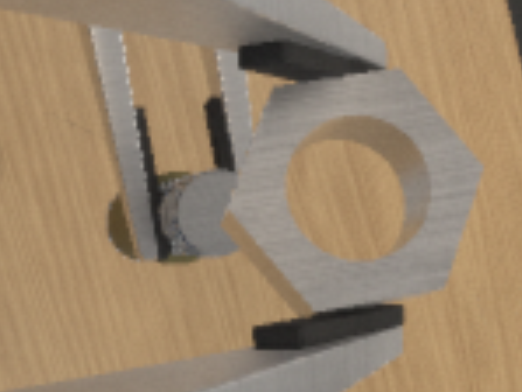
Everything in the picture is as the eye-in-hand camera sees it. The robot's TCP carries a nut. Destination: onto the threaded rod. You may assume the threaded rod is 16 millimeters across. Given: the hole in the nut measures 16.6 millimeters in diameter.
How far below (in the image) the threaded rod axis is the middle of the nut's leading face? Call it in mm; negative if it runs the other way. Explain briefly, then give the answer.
Leading end at (339, 205), threaded rod at (217, 213)
Gap along the axis ≈ 66.4 mm
Pushed straight on, it lands at (224, 217)
Its miss has a component of 4.3 px toward the bottom of the picture
Scale that way ≈ 5.64 px/mm
Offset = 4.3 / 5.64 = 0.8 mm
Answer: 0.8
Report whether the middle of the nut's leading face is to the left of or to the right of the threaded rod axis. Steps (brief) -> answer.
Leading end at (339, 205), threaded rod at (217, 213)
Gap along the axis ≈ 66.4 mm
Pushed straight on, it lands at (224, 217)
Its miss has a component of 6.6 px to the right
Scale that way ≈ 5.52 px/mm
Offset = 6.6 / 5.52 = 1.2 mm
Answer: Right
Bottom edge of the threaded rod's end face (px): (217, 253)
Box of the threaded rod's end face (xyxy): [177, 172, 257, 253]
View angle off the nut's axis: 13 degrees
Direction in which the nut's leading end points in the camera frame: [-0.13, 0.14, 0.98]
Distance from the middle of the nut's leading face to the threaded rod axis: 1.4 mm
